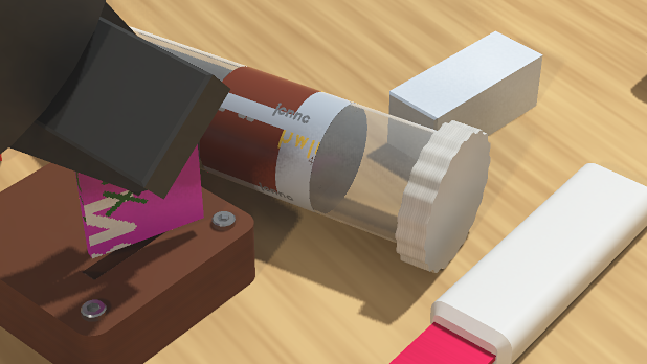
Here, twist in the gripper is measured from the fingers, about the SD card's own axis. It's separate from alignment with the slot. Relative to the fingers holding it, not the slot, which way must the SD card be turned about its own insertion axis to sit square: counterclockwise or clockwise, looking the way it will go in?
Counterclockwise
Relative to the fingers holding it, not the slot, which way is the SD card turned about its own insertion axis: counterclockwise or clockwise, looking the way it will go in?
Clockwise
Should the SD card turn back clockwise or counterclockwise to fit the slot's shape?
counterclockwise
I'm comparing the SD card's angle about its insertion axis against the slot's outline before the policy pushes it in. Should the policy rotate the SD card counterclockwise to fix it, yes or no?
Yes.
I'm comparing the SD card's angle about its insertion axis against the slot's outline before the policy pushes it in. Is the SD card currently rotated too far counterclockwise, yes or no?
No.
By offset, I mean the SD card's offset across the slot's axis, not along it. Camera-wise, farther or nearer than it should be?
Nearer
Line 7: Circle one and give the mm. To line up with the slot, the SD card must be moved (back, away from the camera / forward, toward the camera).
Back, away from the camera, 2.3 mm
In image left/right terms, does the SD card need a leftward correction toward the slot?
Yes
